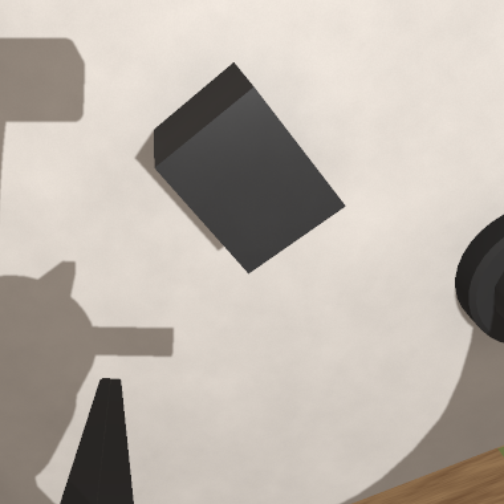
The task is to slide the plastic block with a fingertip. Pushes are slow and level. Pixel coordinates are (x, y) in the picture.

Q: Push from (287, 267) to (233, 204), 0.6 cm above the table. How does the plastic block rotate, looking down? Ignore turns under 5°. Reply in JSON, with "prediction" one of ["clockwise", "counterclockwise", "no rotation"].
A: {"prediction": "clockwise"}
